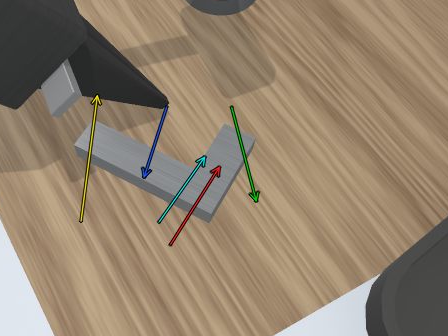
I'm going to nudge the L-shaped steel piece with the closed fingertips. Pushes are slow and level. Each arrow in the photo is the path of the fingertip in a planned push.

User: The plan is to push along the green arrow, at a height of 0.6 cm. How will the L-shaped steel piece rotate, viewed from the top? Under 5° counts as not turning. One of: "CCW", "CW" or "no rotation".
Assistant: CW
